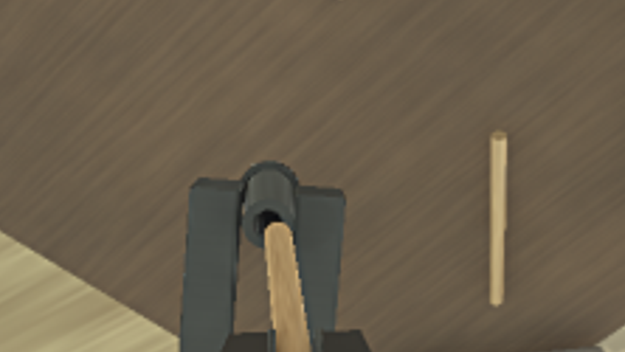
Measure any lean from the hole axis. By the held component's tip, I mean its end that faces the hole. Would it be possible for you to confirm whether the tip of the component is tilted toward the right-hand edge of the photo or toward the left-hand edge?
It is tilted toward the left-hand edge.
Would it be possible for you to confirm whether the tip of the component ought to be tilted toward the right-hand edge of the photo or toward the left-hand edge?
It ought to be tilted toward the right-hand edge.
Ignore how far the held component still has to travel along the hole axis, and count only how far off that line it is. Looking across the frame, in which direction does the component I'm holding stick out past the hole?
To the right.
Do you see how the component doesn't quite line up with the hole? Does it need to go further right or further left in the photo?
It needs to go further left.
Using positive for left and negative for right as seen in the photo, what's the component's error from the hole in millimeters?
-1.9 mm
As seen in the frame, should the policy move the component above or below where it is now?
Below
